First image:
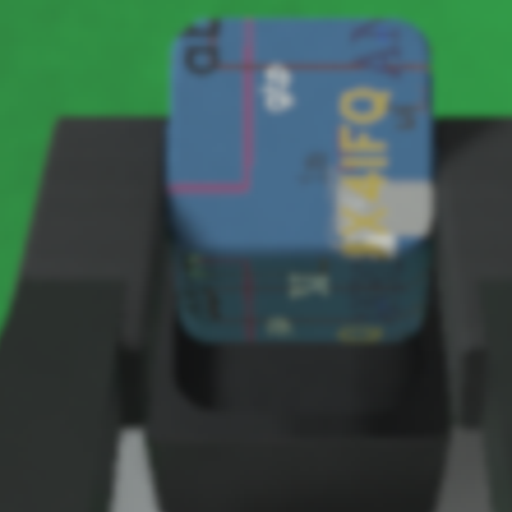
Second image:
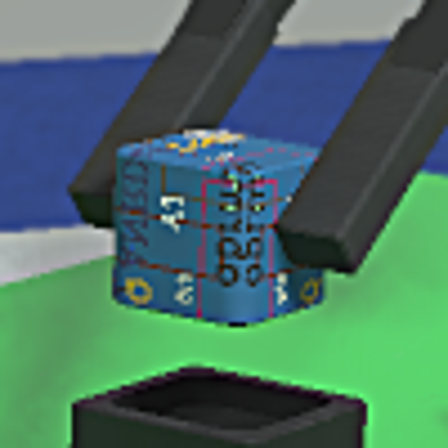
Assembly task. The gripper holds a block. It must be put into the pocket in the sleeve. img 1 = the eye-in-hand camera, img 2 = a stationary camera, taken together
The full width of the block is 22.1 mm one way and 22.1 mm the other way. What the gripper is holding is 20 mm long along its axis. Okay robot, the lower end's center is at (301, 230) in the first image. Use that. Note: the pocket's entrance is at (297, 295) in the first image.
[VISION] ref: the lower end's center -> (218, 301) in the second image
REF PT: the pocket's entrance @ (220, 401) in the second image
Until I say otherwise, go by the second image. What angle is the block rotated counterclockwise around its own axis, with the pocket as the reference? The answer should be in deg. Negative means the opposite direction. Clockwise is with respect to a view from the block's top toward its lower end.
0
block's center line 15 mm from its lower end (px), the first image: (301, 158)
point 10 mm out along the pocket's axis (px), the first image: (297, 254)
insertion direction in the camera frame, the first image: [0.00, 0.46, 0.89]
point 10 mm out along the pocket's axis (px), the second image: (223, 328)
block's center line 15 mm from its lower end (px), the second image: (223, 189)
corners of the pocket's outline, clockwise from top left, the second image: (96, 402), (198, 370), (343, 400), (245, 434)
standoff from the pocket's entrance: 14 mm
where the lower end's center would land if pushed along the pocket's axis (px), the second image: (215, 401)
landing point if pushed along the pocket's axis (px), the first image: (301, 288)
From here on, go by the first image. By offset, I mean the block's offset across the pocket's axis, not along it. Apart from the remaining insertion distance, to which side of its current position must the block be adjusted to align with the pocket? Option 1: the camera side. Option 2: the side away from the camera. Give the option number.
1
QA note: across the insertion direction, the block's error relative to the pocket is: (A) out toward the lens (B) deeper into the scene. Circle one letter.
B
